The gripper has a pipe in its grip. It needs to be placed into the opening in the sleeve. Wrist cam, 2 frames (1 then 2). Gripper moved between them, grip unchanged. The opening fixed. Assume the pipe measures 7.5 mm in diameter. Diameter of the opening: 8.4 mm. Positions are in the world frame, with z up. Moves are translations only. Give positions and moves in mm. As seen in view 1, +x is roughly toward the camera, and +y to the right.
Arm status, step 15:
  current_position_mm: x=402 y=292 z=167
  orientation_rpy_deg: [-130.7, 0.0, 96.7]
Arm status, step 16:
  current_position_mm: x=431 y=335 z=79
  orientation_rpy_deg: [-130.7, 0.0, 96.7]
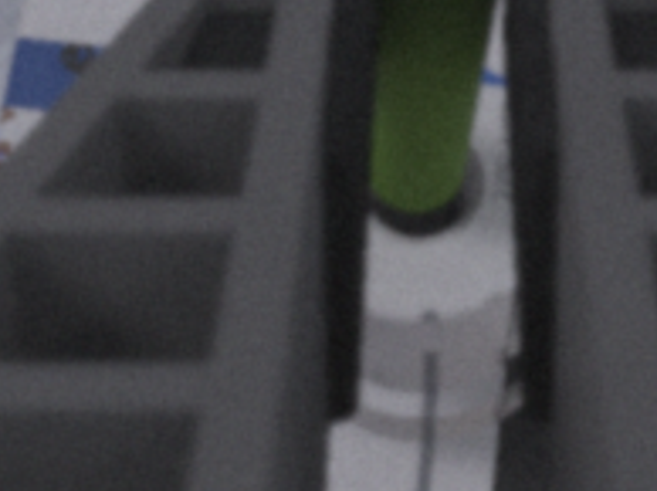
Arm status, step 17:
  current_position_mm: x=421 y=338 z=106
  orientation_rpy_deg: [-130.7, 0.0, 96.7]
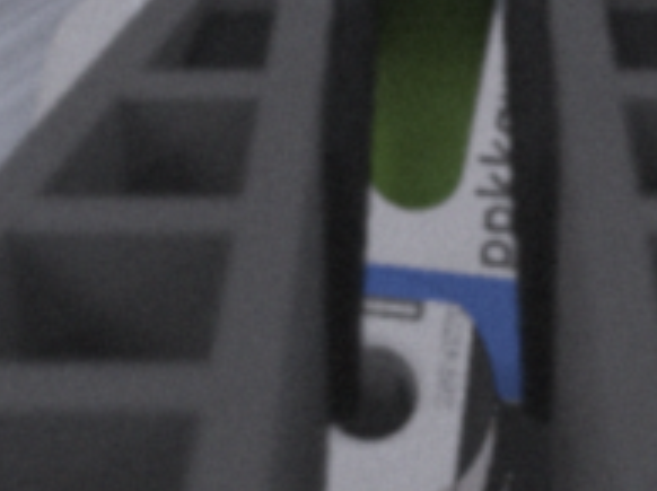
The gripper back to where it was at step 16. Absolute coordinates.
x=431 y=335 z=79
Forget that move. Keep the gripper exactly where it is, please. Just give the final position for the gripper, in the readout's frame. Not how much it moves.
x=421 y=338 z=106
